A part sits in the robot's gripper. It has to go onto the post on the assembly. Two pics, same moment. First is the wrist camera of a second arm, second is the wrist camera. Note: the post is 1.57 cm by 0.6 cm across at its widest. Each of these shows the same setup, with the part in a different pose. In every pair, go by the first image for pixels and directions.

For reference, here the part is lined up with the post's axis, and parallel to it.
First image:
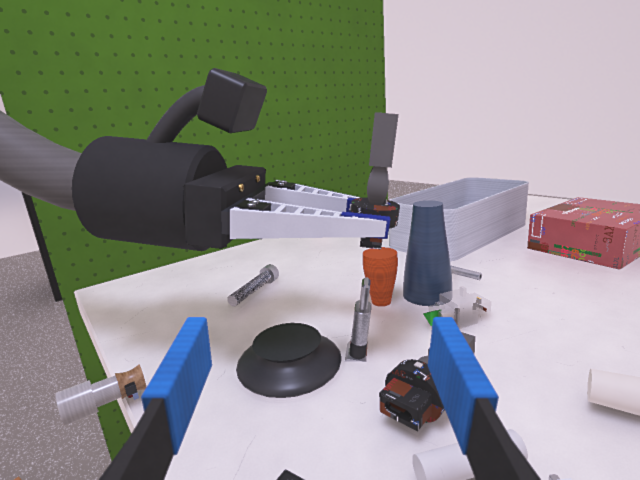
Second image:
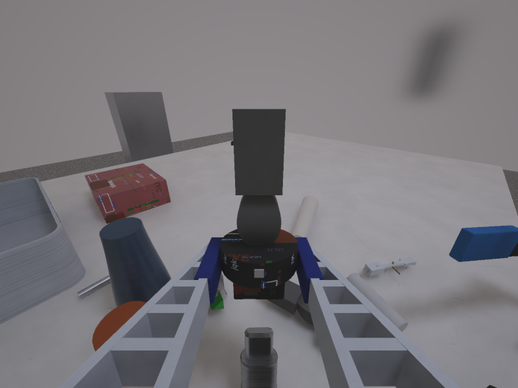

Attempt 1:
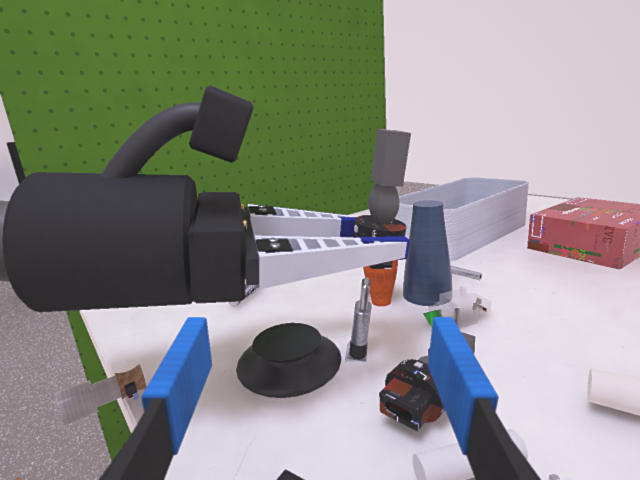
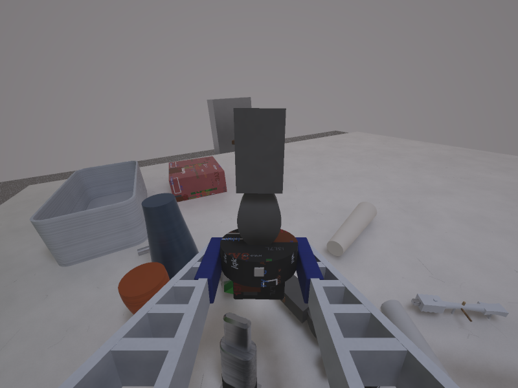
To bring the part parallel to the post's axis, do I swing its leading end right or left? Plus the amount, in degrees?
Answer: 0.7° right
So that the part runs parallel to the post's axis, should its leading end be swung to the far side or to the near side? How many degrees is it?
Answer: 0.2° to the far side
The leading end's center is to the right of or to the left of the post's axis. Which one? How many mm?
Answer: 4 mm right
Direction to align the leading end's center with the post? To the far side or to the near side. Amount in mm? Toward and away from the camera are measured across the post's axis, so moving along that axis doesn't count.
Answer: 11 mm to the far side

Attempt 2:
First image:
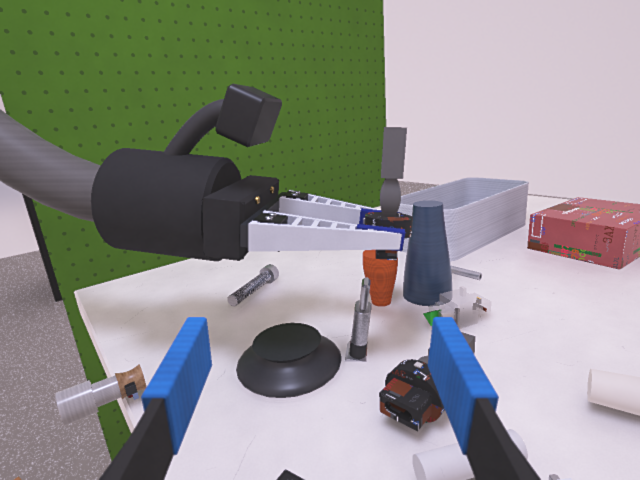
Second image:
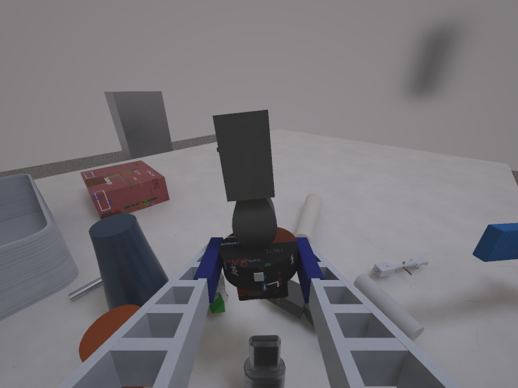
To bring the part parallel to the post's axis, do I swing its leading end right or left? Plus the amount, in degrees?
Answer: 3.3° left
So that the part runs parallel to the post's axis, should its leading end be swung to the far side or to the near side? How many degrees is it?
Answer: 5.7° to the far side
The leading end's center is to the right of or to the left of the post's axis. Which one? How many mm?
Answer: 11 mm right

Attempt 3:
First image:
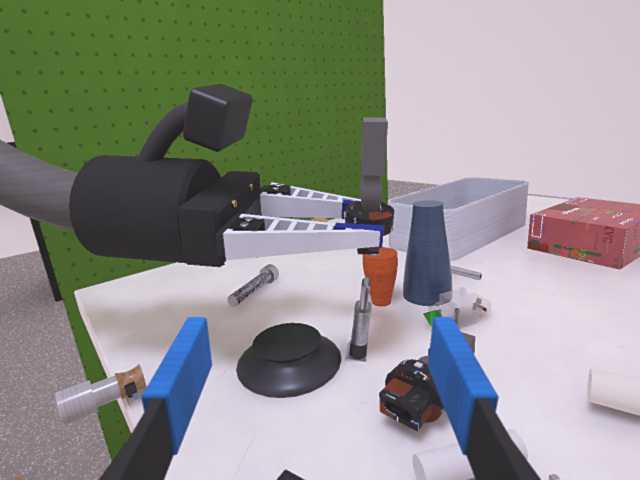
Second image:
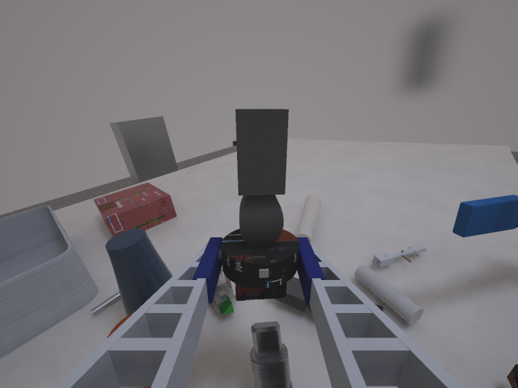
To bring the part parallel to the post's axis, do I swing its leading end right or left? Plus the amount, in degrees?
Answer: 3.0° left
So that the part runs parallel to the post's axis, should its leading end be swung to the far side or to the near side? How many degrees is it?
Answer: 6.5° to the near side
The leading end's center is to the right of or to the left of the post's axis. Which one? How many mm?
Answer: 2 mm left
